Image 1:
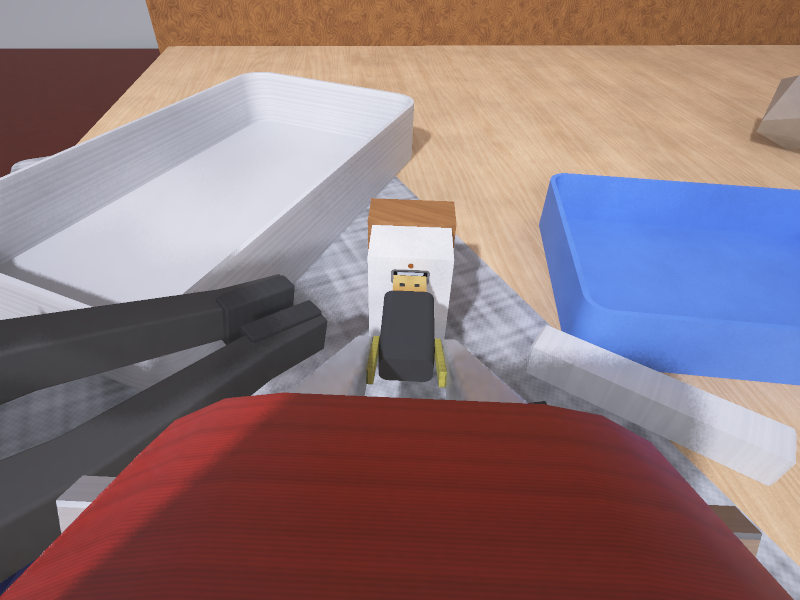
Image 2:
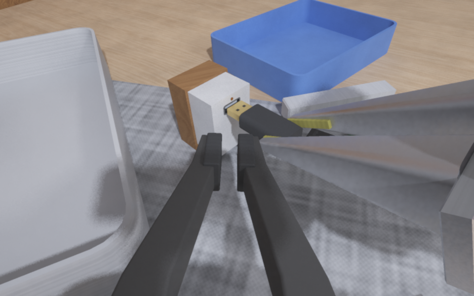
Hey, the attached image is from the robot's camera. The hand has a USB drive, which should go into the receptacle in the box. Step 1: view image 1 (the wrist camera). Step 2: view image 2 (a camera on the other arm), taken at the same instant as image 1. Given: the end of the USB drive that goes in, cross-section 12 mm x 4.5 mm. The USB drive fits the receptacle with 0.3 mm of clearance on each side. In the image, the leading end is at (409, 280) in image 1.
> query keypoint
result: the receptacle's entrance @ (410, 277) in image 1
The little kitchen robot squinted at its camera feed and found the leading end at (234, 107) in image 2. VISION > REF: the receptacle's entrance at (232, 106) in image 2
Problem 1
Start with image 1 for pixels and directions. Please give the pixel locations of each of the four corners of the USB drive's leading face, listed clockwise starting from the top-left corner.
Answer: (393, 274), (426, 276), (425, 285), (393, 284)

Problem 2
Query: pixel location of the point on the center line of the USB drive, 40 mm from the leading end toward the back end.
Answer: (406, 362)

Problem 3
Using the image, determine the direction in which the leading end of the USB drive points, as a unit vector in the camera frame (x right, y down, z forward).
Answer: [0.04, -0.65, 0.75]

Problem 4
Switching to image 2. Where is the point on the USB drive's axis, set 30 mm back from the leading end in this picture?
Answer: (272, 129)

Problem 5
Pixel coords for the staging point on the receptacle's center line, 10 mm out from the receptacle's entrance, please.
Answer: (244, 112)

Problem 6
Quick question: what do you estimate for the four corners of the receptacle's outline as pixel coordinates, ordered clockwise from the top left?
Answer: (224, 107), (239, 98), (239, 105), (224, 114)

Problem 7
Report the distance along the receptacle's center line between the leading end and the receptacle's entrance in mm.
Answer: 2 mm

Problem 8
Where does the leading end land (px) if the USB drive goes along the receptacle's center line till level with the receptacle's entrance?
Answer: (231, 105)

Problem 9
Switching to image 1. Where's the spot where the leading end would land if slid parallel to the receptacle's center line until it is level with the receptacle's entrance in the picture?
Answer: (409, 276)

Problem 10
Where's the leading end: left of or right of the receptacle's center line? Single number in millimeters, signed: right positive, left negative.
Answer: 0

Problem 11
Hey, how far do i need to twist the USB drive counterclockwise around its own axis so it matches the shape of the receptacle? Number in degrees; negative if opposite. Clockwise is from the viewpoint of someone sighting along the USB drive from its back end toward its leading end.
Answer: 0
